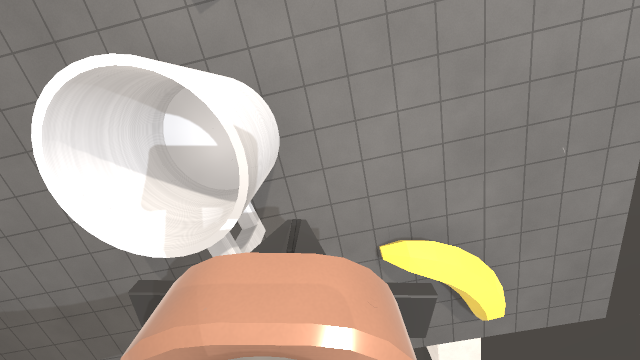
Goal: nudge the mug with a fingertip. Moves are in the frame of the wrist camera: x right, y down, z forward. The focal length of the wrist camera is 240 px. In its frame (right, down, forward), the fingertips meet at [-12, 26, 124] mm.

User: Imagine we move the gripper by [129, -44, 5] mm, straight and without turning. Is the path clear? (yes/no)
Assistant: yes

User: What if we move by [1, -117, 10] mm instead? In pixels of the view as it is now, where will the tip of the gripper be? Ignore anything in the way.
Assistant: [300, 16]

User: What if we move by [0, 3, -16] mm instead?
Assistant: [294, 244]

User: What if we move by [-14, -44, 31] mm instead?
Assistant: [280, 152]

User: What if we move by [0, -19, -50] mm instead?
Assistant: [281, 202]

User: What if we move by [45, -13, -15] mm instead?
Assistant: [393, 209]

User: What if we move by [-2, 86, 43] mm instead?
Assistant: [301, 340]

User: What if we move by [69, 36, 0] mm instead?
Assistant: [430, 299]
